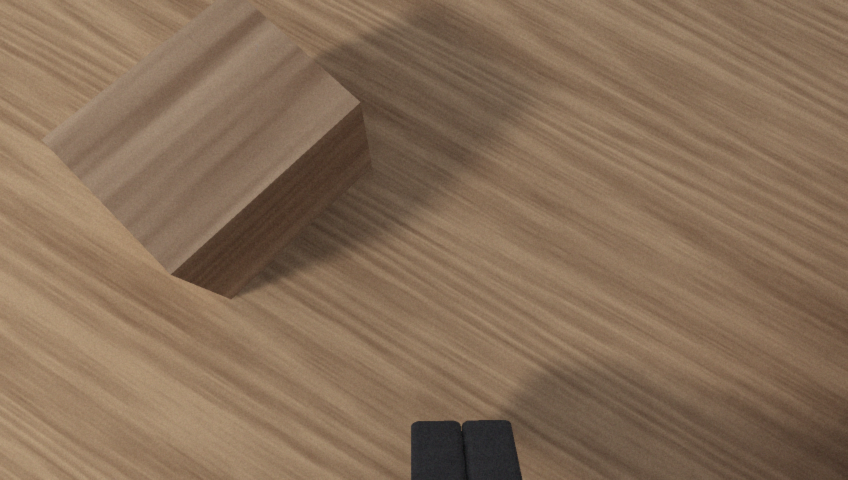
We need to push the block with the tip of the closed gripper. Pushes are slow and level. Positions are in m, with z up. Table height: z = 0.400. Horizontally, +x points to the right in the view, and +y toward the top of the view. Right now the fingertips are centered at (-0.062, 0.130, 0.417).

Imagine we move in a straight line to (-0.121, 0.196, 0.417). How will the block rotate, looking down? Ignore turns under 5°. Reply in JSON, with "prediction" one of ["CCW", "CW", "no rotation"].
{"prediction": "CW"}

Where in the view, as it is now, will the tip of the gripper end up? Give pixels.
(196, 136)
